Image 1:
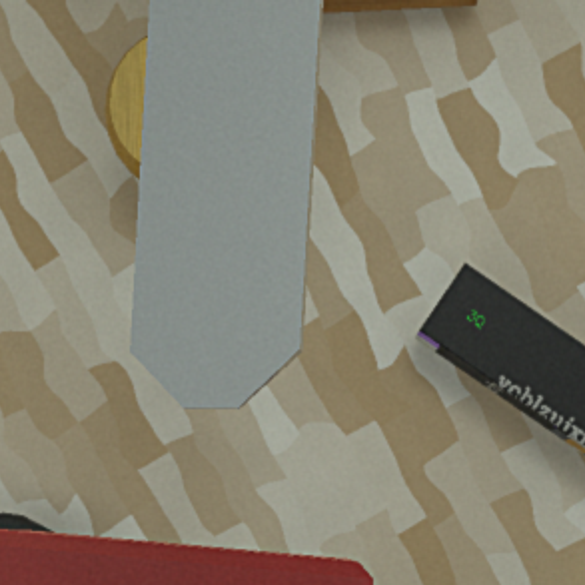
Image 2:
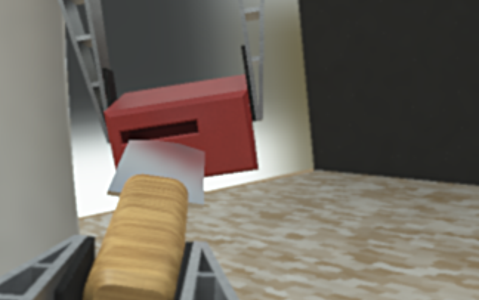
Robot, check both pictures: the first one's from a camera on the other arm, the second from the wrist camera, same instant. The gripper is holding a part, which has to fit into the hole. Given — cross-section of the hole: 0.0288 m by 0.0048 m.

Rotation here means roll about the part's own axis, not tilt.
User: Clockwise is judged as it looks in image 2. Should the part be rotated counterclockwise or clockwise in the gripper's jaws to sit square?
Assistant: Counterclockwise
